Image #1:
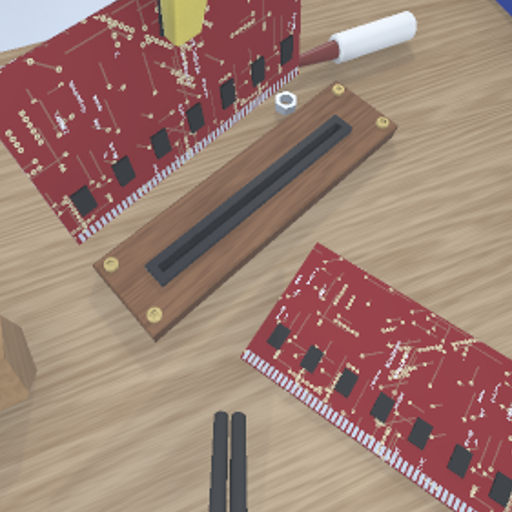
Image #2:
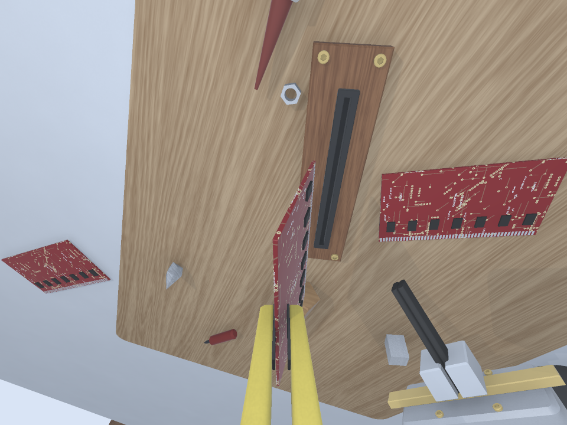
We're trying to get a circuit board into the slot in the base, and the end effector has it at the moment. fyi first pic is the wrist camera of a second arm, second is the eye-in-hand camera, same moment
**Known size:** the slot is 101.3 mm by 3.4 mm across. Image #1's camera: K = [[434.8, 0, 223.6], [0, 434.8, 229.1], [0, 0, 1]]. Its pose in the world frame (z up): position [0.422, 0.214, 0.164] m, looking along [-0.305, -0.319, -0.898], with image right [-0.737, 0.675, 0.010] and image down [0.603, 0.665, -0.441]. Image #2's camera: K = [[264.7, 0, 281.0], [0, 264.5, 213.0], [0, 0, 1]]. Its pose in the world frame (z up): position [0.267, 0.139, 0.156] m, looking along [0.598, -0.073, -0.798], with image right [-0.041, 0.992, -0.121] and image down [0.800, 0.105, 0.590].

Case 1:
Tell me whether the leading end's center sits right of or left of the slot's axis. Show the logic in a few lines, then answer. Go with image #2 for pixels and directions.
Leading end at (307,242), slot at (332,185)
Gap along the axis ≈ 32.9 mm
Pushed straight in, it lands at (309,208)
Its miss has a component of 22.5 px left
Scale that way ≈ 1.58 px/mm
Offset = 22.5 / 1.58 = 14.2 mm
So: left
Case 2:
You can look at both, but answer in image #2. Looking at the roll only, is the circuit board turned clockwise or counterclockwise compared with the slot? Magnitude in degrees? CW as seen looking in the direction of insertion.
counterclockwise, 2 degrees
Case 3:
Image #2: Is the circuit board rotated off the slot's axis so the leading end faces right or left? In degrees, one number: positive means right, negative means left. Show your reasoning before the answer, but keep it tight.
Leading end at (307,242)
50 mm back along its center line: (281,319)
If it were straight, that would be at (302,324)
The difference has a component of 21.3 px left
At about 2.41 px/mm, that's 21.3 / 2.41 = 8.8 mm
Its rear end leans asin(8.8 / 50) = 10° that way, so its leading end points right
So: +10
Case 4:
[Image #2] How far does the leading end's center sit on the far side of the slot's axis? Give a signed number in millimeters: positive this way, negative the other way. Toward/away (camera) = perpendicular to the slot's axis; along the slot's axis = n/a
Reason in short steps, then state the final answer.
Image #2: leading end at (307,242), slot at (332,185)
Image #1: leading end at (199,149), slot at (257,190)
Let g be the gap along the axis, d the offset away from image #2's camera, and s the offset to the right in image #2
s ≈ -14.2 mm
In image #2 it looks 30.7 mm out along the axis: 0.5 g + 0.86 d + 0.07 s = 30.7
In image #1 it looks 10.7 mm out along the axis: 0.52 g - 0.73 d - 0.44 s = 10.7
Solving: g = 33.2 mm, d = 17.6 mm
So: +17.6
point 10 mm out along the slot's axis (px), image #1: (259,177)
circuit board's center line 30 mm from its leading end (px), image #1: (182,73)
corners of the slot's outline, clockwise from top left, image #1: (159,264), (334,123), (340,128), (165,270)
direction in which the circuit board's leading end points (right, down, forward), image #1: [0.11, 0.55, 0.83]
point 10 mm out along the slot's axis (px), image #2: (332,193)
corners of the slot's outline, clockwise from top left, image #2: (344,99), (351,100), (324,244), (319,244)
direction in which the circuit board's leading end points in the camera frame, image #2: [0.30, -0.56, 0.77]
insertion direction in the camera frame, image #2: [0.12, -0.59, 0.80]
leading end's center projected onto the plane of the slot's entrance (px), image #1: (202,199)
